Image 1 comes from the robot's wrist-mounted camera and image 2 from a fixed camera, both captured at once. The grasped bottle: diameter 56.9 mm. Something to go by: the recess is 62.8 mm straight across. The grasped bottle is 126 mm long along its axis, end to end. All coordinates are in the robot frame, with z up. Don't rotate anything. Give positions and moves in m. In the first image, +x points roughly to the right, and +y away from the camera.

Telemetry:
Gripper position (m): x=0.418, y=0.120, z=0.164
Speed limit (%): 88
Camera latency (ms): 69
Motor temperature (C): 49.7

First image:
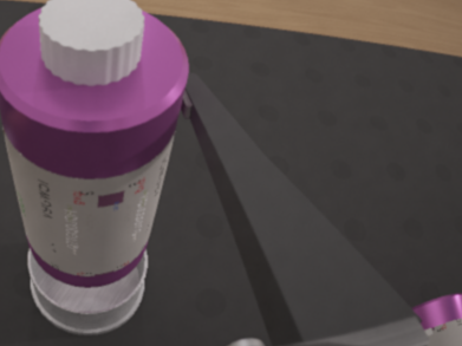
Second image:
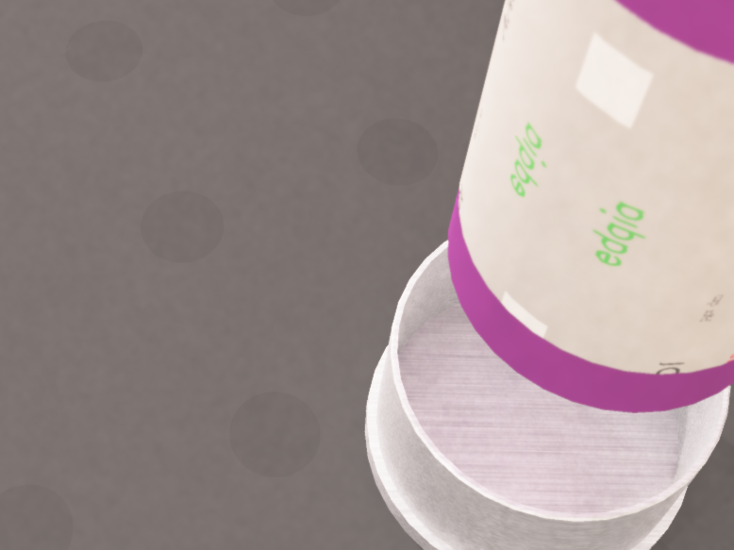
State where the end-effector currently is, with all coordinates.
x=0.418, y=0.120, z=0.164

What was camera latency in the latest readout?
69 ms
